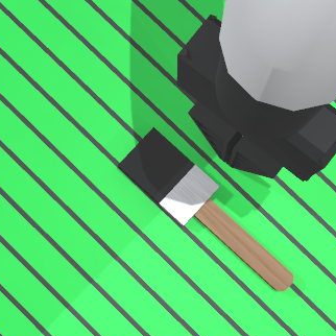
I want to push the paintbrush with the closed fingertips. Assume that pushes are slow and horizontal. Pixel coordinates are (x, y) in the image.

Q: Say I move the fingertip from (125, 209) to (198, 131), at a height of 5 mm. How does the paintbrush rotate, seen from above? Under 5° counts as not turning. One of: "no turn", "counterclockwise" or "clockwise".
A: clockwise
